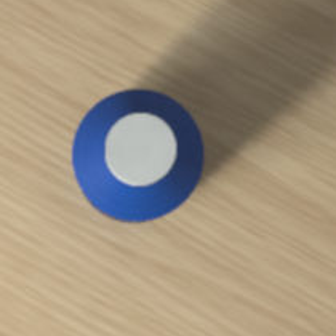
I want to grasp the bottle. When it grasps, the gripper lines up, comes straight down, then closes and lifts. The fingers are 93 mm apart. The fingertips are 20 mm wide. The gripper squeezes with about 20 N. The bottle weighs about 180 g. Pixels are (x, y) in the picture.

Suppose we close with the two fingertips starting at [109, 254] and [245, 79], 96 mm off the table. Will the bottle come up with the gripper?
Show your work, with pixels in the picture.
Way in: clear.
The fingers overlap it by 30 mm from their tips.
They meet a corner or a slope.
That's too steep for friction to hold.
Answer: No.
